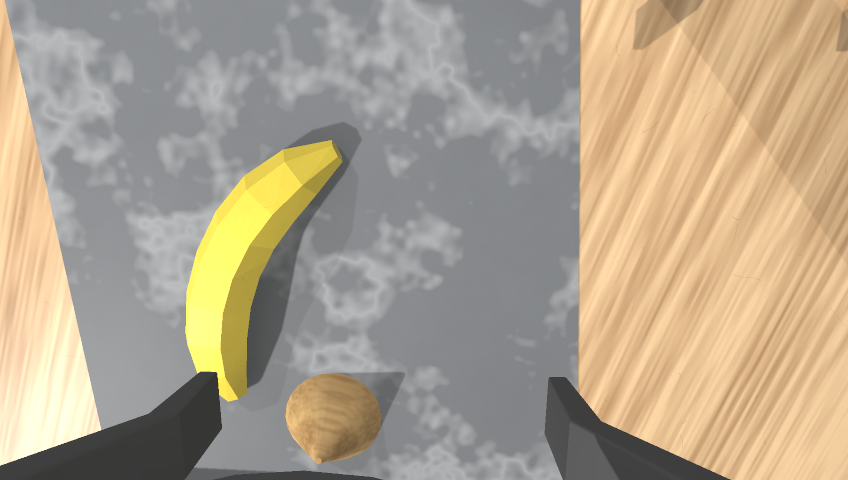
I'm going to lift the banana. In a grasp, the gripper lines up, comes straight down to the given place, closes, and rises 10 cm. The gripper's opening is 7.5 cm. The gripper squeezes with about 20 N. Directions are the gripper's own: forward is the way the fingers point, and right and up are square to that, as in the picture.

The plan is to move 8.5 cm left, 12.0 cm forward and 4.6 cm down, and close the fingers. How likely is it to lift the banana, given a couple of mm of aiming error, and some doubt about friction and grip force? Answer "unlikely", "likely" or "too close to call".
likely

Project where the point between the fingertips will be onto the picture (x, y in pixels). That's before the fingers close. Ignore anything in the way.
(235, 353)

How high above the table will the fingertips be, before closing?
0.3 cm
